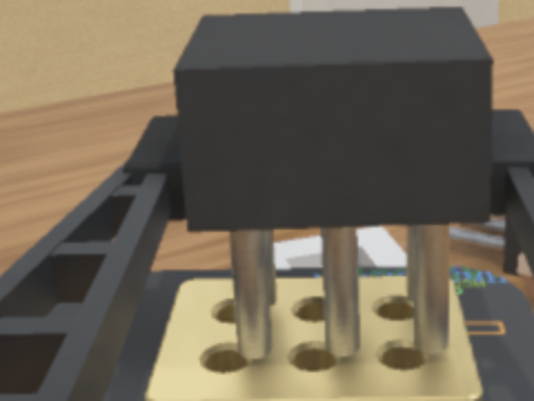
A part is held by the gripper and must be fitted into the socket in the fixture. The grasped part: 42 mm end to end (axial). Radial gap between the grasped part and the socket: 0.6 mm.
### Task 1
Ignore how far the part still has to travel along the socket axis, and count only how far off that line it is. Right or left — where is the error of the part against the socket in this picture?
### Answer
Right
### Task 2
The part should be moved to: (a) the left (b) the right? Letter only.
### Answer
a
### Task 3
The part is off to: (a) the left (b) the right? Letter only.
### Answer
b
